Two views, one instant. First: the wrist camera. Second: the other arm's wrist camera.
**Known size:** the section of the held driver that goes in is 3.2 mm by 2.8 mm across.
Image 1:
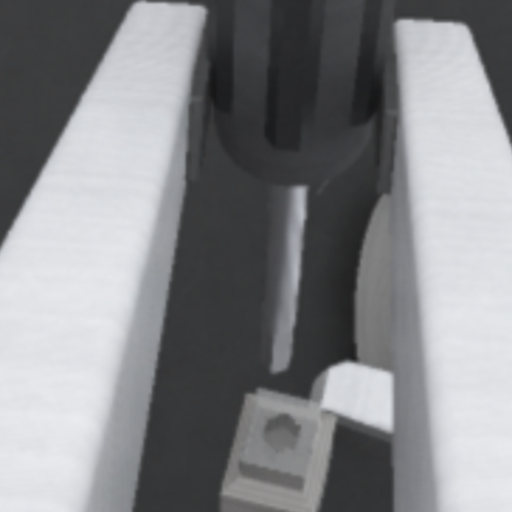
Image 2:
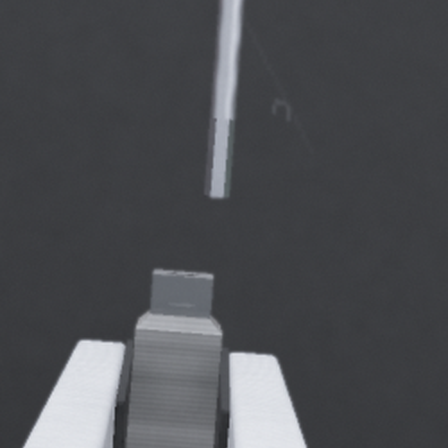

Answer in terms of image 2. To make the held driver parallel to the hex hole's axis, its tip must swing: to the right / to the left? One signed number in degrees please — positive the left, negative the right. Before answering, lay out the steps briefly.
Tip at (216, 197)
20 mm back along its center line: (228, 41)
If it were straight, that would be at (228, 41)
The difference has a component of 0.0 px to the left
At about 7.83 px/mm, that's 0.0 / 7.83 = 0.0 mm
Its rear end leans asin(0.0 / 20) = 0° that way
Final answer: 0

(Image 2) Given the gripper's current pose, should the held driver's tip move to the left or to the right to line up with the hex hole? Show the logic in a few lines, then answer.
Tip at (216, 197), hex hole at (183, 274)
Gap along the axis ≈ 9.7 mm
Pushed straight in, it lands at (210, 275)
Its miss has a component of 27.3 px to the right
Scale that way ≈ 7.97 px/mm
Offset = 27.3 / 7.97 = 3.4 mm
Final answer: left

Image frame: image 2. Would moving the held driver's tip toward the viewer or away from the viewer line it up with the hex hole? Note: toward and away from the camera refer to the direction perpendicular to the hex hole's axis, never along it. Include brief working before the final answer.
Image 2: tip at (216, 197), hex hole at (183, 274)
Image 1: tip at (275, 358), hex hole at (281, 432)
Let g be the gap along the axis, d the offset away from image 2's camera, and s the offset to the right in image 2
s ≈ 3.4 mm
In image 2 it looks 9.9 mm out along the axis: 1.0 g + 0.08 d = 9.9
In image 1 it looks -1.3 mm across the axis (right is positive): -0.99 d + 0.17 s = -1.3
Solving: g = 9.7 mm, d = 1.9 mm
Final answer: toward

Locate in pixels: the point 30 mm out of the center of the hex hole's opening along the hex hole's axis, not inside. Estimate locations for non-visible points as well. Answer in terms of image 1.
(292, 314)

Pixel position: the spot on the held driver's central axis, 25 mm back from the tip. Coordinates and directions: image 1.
(283, 250)

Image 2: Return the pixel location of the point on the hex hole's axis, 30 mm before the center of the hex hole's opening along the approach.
(202, 35)

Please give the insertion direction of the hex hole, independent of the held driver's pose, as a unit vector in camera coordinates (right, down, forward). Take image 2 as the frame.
[-0.08, 1.00, -0.05]

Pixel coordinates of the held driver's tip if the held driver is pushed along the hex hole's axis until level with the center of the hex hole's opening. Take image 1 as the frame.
(272, 394)
